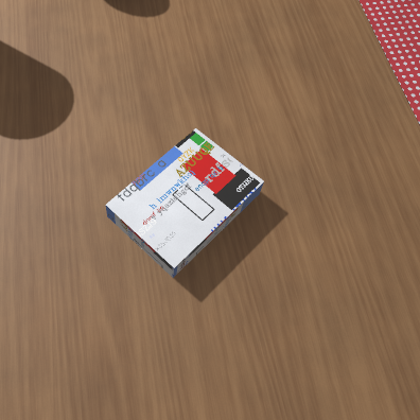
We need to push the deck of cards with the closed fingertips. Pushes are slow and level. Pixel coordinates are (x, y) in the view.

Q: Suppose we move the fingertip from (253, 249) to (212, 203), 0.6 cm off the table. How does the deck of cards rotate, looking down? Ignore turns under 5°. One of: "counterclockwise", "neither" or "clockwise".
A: counterclockwise
